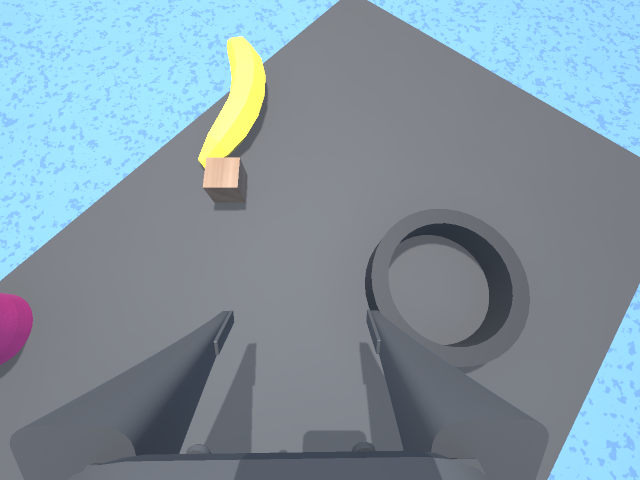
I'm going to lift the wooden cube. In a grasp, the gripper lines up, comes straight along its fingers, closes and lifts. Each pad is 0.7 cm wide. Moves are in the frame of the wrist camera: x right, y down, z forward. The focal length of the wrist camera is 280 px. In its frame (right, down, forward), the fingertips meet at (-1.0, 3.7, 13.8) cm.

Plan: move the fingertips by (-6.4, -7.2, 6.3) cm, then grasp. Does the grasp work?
Yes
